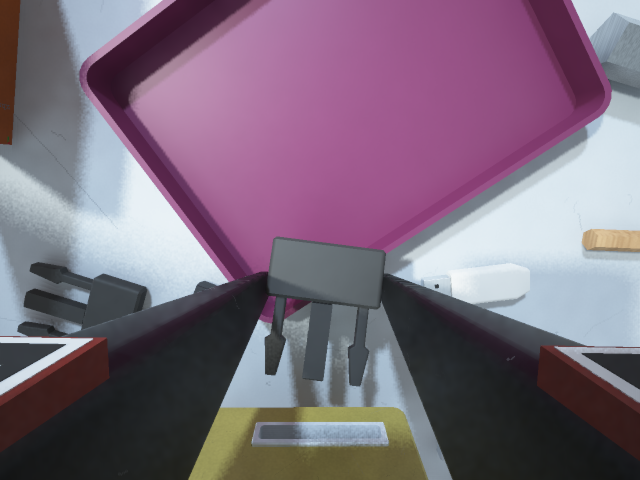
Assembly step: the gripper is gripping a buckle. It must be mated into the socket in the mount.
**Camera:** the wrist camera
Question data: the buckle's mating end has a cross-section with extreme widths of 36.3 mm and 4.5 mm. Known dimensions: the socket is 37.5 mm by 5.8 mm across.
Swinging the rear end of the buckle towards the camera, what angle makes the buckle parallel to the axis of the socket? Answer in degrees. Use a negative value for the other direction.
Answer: 18

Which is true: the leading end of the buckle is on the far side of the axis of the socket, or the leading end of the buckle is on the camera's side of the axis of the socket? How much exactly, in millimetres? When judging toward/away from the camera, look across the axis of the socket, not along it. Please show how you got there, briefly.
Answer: Leading end at [312, 378], socket at [320, 431]
Gap along the axis ≈ 8.9 mm
Pushed straight in, it lands at [312, 401]
Its miss has a component of 29.6 px away from the camera
Scale that way ≈ 2.12 px/mm
Offset = 29.6 / 2.12 = 14.0 mm
Answer: Far side, 14.0 mm

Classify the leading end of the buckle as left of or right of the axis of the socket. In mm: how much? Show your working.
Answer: Leading end at [312, 378], socket at [320, 431]
Gap along the axis ≈ 8.9 mm
Pushed straight in, it lands at [312, 401]
Its miss has a component of 8.3 px left
Scale that way ≈ 3.04 px/mm
Offset = 8.3 / 3.04 = 2.7 mm
Answer: Left, 2.7 mm

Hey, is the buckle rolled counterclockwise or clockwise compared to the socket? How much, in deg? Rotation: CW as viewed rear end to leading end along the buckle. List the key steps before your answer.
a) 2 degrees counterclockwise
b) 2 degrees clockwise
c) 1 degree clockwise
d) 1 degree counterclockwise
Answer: Across its leading end, its midline runs from [265, 372] to [359, 384]
Matched to the socket, that would run from [265, 373] to [359, 384]
So it's rolled about 2° clockwise
Answer: b

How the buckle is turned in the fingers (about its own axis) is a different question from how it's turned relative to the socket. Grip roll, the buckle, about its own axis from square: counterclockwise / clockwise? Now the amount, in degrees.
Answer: Counterclockwise, 1 degree

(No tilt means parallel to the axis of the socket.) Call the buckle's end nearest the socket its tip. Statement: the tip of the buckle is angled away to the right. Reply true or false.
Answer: false
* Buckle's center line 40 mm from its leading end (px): [327, 263]
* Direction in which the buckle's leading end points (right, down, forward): [-0.13, 0.98, -0.12]
